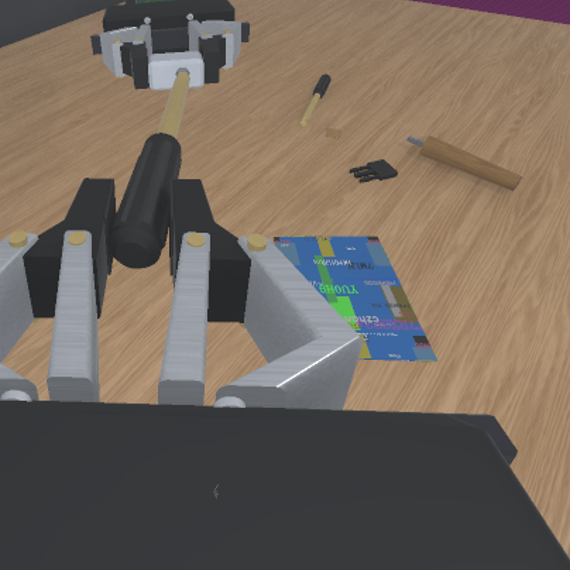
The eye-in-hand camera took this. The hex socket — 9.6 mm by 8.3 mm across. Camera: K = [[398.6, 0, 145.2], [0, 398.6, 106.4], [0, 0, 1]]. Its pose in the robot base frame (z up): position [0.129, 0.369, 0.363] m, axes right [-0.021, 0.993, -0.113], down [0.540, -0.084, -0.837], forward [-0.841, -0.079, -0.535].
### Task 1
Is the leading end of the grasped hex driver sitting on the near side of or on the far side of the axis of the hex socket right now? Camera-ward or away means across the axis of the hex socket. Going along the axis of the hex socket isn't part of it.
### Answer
Near side

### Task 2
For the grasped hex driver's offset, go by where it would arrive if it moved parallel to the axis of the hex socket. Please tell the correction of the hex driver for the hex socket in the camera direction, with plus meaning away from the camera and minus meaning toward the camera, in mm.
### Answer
+2.4 mm

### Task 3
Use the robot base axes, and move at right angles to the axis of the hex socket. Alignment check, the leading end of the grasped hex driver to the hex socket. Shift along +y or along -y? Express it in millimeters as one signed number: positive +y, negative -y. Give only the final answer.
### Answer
0.1

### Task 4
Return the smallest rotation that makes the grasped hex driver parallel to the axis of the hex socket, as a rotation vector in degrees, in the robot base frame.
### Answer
[-1, 4, 8]

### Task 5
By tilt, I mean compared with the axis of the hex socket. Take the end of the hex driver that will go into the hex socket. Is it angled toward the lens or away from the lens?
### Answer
Away from the lens

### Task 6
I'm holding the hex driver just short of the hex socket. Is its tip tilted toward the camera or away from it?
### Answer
Away from the camera.
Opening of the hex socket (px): (182, 73)
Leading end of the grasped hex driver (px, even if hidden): (183, 77)
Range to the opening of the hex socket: 25.8 cm
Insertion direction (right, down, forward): [0.03, -0.47, 0.88]
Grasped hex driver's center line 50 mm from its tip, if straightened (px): (188, 118)
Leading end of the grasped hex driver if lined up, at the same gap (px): (183, 81)
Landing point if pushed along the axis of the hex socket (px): (182, 70)
